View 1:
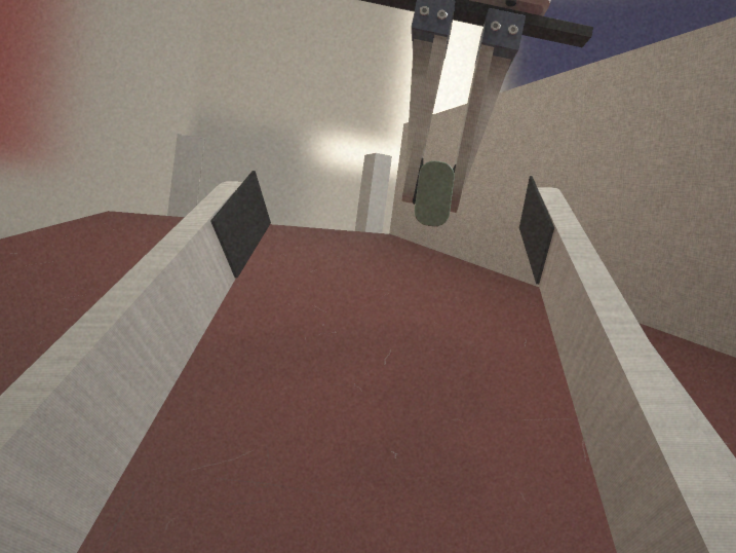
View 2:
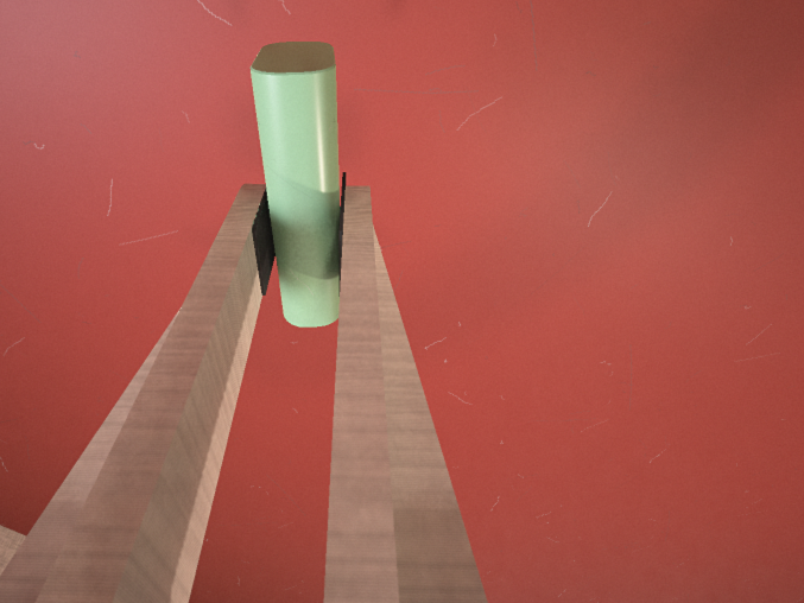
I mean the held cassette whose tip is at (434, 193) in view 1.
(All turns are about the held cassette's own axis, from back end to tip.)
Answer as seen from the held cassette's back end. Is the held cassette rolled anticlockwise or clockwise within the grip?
Clockwise

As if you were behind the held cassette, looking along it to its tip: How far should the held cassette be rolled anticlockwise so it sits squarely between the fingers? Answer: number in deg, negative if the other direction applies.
4.4
